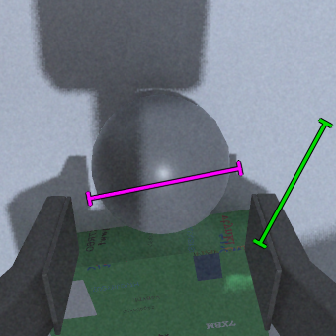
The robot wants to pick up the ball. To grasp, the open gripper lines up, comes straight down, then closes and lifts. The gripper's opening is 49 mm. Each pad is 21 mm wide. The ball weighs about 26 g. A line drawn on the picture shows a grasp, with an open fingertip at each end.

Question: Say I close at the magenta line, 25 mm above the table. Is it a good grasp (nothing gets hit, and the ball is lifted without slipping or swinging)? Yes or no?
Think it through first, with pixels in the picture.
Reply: Open fingertips: (89, 198) and (239, 168)
Way in: clear.
The fingers overlap it by 18 mm from their tips.
Width at the pads: 41 mm
Once gripped, the pads press on it about 10° from head-on.
Weight: about 26 g
Center of mass: (160, 162), 5 mm horizontally from the middle of where it's gripped
The pads can hold that.
Answer: Yes
